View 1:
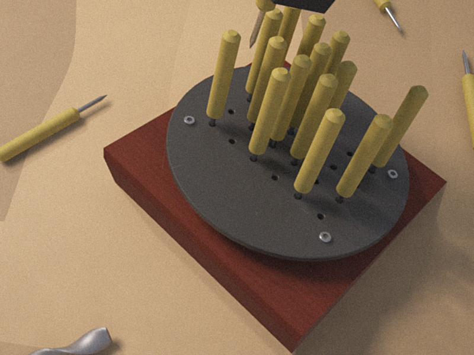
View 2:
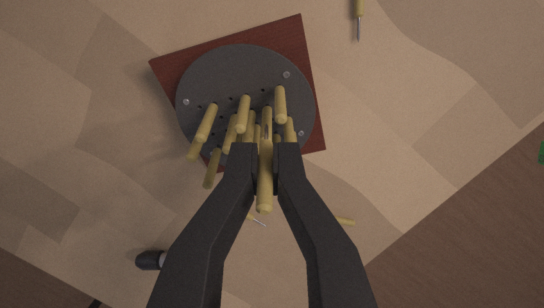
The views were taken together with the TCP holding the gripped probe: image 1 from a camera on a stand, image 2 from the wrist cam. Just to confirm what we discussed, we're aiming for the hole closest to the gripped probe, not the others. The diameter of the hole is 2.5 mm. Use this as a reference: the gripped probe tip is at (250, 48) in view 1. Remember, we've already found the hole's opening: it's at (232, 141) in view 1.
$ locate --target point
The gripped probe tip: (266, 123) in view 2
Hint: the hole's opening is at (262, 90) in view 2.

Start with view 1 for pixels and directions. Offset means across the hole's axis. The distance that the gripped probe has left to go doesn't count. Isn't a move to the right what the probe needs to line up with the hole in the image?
Yes

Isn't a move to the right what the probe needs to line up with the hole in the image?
Yes

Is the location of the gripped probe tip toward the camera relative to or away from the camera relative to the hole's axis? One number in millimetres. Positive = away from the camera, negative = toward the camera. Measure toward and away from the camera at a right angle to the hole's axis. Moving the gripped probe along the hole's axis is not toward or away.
2.2

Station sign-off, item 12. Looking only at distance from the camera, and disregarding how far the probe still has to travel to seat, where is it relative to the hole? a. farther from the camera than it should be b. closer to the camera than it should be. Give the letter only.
a

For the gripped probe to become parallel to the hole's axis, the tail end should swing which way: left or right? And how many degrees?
Left, 4°

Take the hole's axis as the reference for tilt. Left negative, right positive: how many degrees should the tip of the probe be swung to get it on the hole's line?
4°
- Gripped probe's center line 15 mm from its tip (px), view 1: (263, 10)
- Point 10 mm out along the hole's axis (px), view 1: (237, 123)
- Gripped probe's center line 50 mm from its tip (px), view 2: (264, 200)
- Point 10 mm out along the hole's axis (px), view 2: (262, 97)
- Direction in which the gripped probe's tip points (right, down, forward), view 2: [0.00, -0.67, 0.74]
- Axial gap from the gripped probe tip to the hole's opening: 43.7 mm
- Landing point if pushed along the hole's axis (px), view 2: (267, 90)
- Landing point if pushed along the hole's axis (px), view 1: (227, 135)
